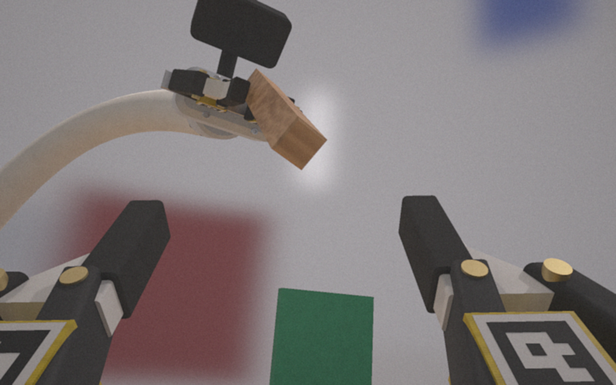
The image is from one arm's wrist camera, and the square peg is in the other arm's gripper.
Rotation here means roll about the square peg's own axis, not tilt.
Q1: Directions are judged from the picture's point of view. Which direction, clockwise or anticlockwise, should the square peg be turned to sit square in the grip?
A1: anticlockwise
